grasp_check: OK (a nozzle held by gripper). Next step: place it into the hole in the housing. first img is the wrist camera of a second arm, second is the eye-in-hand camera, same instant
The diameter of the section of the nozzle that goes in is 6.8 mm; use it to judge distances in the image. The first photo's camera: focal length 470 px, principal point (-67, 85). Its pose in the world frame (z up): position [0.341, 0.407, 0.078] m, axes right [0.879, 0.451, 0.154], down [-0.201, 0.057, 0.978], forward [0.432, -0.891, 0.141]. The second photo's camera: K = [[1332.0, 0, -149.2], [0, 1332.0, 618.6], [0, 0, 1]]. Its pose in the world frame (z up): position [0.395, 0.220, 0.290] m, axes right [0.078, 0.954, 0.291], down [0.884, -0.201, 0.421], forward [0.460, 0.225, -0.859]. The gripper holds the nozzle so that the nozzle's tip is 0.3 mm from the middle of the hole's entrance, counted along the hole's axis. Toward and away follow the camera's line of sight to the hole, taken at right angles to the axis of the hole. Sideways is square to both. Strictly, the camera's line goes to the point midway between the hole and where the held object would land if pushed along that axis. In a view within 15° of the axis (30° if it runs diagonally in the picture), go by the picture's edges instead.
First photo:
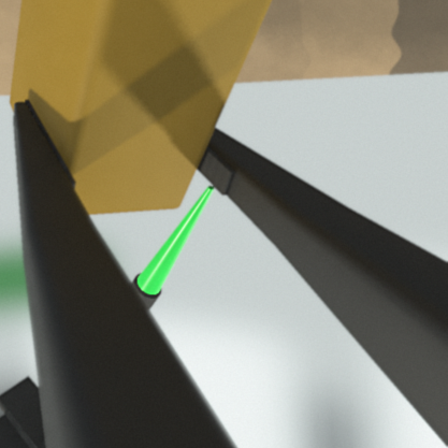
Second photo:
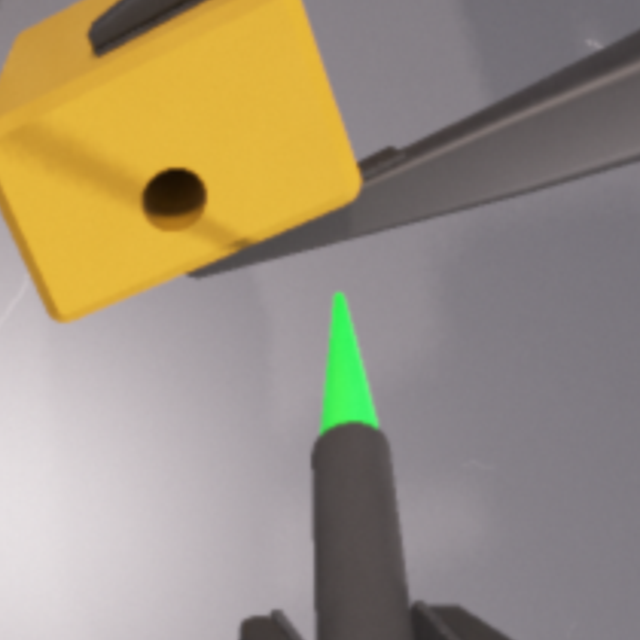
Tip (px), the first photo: (211, 187)
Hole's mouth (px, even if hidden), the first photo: (99, 149)
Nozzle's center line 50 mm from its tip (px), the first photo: (146, 287)
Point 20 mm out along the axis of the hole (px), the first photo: (85, 200)
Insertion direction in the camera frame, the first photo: [0.01, -0.83, -0.56]
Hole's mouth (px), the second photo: (174, 200)
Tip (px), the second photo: (339, 297)
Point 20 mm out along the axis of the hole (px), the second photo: (178, 242)
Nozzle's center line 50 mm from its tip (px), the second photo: (350, 458)
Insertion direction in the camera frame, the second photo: [0.17, -0.53, 0.83]
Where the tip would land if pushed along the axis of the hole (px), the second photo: (338, 296)
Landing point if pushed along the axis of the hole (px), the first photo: (211, 186)

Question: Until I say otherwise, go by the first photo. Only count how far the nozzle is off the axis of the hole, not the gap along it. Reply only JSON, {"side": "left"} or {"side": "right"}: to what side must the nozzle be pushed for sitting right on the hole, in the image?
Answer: {"side": "left"}

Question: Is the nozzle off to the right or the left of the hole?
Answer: It's off to the right.

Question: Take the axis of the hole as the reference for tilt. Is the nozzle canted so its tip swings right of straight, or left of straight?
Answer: Right

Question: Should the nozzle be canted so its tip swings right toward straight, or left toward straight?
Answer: Left

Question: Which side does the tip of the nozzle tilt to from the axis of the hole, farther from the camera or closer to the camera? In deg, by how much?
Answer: Closer, 4 degrees

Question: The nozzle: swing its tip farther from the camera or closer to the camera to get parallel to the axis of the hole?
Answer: Farther
